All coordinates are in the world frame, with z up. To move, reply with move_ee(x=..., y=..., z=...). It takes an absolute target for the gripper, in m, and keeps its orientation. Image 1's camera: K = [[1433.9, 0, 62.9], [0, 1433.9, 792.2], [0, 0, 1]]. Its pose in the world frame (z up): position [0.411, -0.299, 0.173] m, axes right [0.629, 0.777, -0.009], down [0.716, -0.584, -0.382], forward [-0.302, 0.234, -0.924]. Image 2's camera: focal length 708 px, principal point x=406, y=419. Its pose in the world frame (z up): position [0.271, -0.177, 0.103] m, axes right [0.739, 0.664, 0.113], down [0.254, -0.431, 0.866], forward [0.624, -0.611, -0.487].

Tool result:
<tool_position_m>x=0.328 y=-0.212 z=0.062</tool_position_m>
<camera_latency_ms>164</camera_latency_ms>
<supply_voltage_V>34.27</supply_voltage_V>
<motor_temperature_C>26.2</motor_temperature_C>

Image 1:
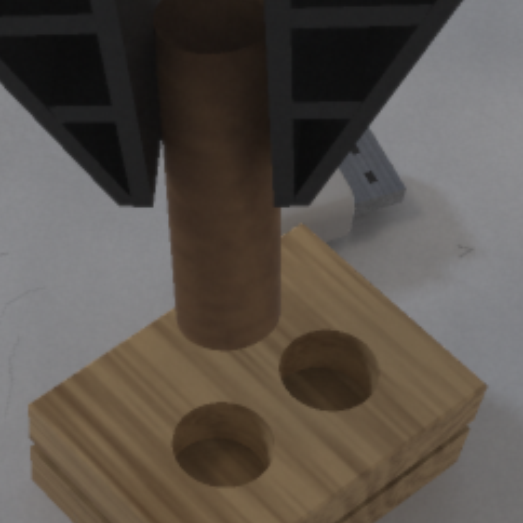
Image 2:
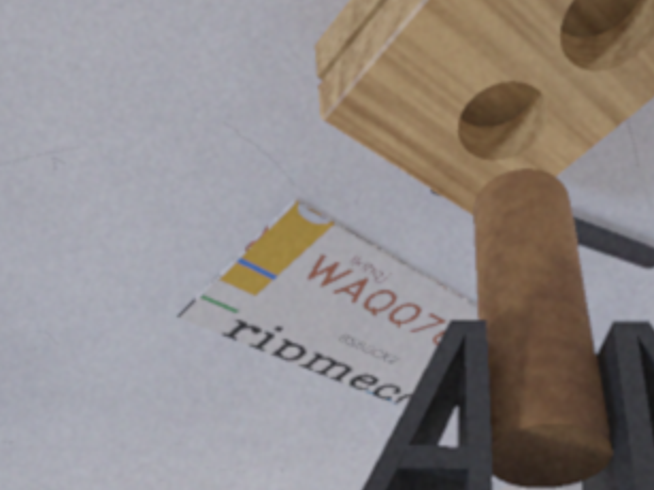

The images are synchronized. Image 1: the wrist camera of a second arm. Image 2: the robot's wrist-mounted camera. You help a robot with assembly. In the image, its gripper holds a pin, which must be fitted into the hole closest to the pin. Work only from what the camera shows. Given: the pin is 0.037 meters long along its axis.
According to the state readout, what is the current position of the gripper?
x=0.328 y=-0.212 z=0.062
